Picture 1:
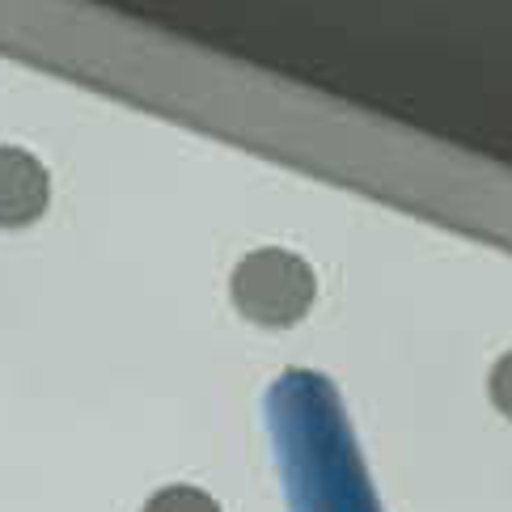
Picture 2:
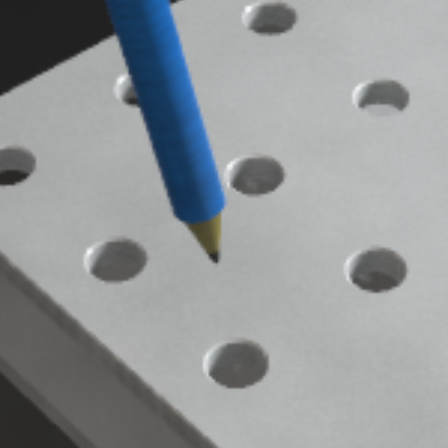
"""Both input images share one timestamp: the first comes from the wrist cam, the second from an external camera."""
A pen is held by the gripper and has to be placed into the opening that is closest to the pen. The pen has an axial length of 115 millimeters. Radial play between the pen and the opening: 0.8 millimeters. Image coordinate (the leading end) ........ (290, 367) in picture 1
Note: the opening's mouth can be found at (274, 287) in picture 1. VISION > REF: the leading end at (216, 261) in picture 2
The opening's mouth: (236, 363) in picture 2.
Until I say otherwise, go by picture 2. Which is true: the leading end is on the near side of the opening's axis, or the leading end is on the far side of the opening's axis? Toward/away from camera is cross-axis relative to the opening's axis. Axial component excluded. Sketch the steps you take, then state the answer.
Picture 2: leading end at (216, 261), opening at (236, 363)
Picture 1: leading end at (290, 367), opening at (274, 287)
Let g be the gap along the axis, d the offset away from picture 2's camera, and s the offset to the right in picture 2
s ≈ -2.3 mm
In picture 2 it looks 15.8 mm out along the axis: 0.65 g + 0.76 d = 15.8
In picture 1 it looks 4.0 mm across the axis (right is positive): 0.75 d - 0.66 s = 4.0
Solving: g = 20.4 mm, d = 3.3 mm
=> far side
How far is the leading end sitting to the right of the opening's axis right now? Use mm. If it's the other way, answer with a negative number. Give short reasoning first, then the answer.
Leading end at (216, 261), opening at (236, 363)
Gap along the axis ≈ 20.5 mm
Pushed straight in, it lands at (221, 348)
Its miss has a component of 14.4 px left
Scale that way ≈ 6.2 px/mm
Offset = 14.4 / 6.2 = 2.3 mm
=> -2.3
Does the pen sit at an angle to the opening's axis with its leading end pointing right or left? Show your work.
Leading end at (216, 261)
30 mm back along its center line: (169, 106)
If it were straight, that would be at (207, 114)
The difference has a component of 38.4 px left
At about 7.12 px/mm, that's 38.4 / 7.12 = 5.4 mm
Its tail end leans asin(5.4 / 30) = 10° that way, so its leading end points right
=> right
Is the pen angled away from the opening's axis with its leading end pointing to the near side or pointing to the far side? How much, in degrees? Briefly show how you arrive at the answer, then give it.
If it were straight, the pen would be seen about 44° from end-on
It's seen about 50° from end-on
Its tail end leans 50 - 44 = 6° to the far side, so its leading end points to the near side
=> near side, 6°
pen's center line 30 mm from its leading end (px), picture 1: (326, 483)
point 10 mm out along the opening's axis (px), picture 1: (265, 317)
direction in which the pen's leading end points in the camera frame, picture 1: [-0.21, -0.31, 0.93]
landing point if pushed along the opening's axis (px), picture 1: (307, 302)
